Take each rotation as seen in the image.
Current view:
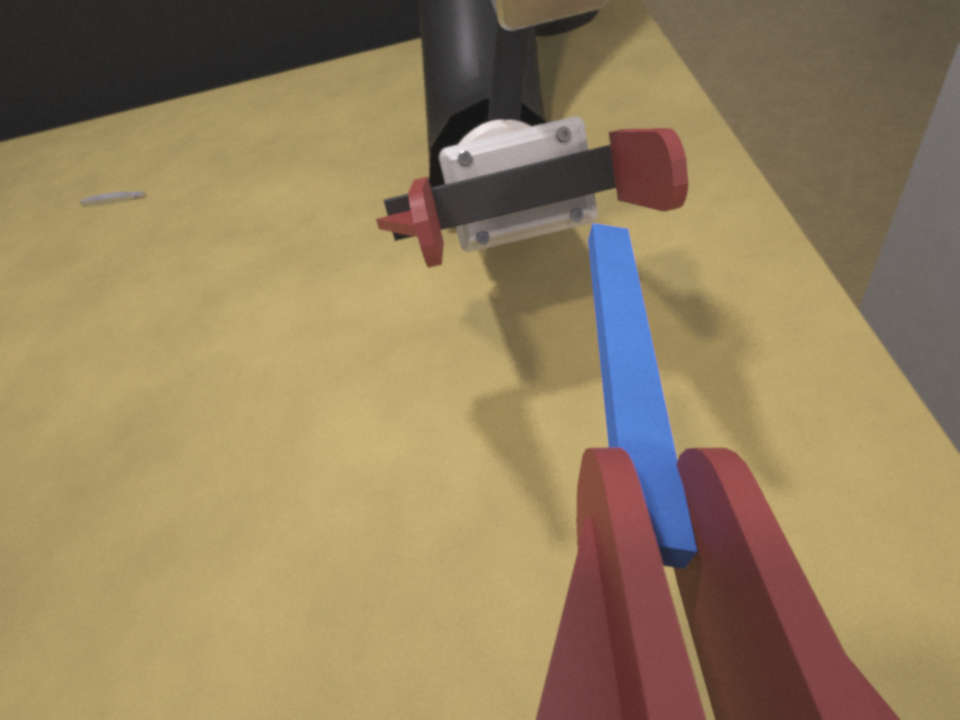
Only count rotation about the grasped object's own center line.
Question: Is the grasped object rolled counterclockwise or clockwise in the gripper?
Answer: Clockwise
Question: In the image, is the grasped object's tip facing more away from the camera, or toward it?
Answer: Away
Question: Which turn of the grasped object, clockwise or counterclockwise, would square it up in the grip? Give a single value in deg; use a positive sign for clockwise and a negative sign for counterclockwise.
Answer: -7
